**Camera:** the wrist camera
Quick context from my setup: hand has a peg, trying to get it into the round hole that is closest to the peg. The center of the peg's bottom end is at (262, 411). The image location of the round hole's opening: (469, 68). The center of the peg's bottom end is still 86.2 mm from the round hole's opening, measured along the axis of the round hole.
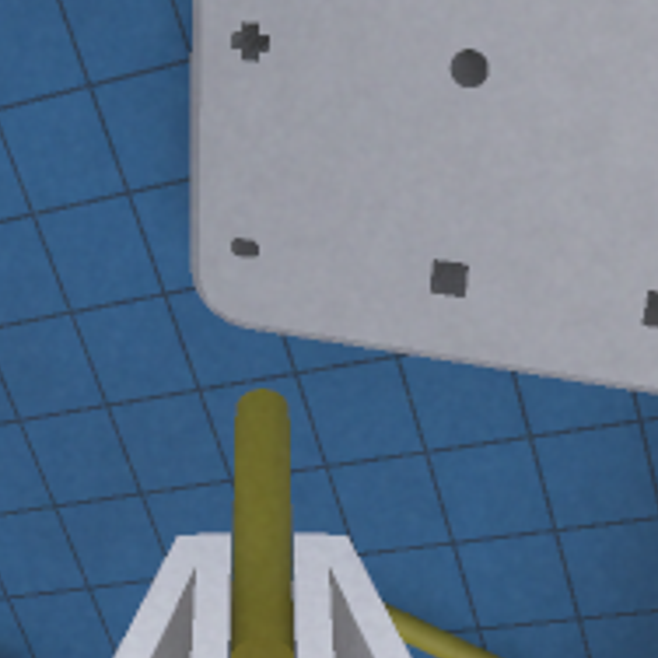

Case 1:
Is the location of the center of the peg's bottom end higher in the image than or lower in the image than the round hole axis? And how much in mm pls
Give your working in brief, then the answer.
Tip at (262, 411), round hole at (469, 68)
Gap along the axis ≈ 86.2 mm
Pushed straight in, it lands at (465, 83)
Its miss has a component of 15.0 px down in the image
Scale that way ≈ 8.19 px/mm
Offset = 15.0 / 8.19 = 1.8 mm
So: 1.8 mm lower
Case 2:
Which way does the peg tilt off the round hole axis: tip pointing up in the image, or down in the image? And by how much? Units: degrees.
6° up
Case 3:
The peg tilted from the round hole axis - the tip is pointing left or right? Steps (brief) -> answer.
Tip at (262, 411)
20 mm back along its center line: (262, 569)
If it were straight, that would be at (183, 538)
The difference has a component of 75.5 px right
At about 13.34 px/mm, that's 75.5 / 13.34 = 5.7 mm
Its back end leans asin(5.7 / 20) = 17° that way, so its tip points left
So: Left
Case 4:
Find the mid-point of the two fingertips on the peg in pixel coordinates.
(262, 601)
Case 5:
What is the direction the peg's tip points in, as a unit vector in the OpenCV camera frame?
[0.00, -0.64, 0.77]
